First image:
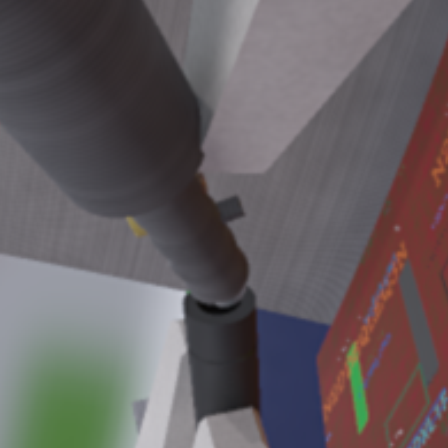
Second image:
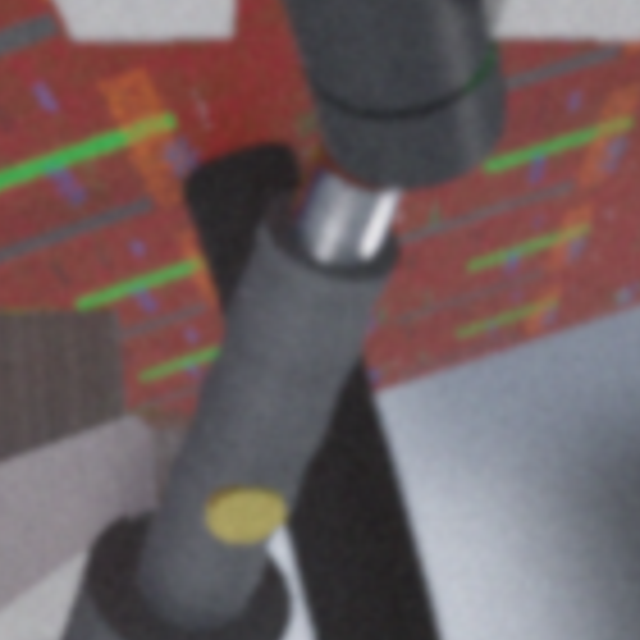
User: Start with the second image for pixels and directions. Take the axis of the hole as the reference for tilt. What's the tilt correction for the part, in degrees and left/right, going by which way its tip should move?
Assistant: 29.4° left
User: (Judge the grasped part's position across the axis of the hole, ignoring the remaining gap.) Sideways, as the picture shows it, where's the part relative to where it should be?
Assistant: Too far left
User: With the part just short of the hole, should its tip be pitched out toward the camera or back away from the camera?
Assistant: Out toward the camera
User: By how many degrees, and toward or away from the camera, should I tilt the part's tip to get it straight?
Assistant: 17.0 degrees, toward the camera.
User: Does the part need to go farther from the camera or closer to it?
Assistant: Closer to the camera, by 0.7 mm.
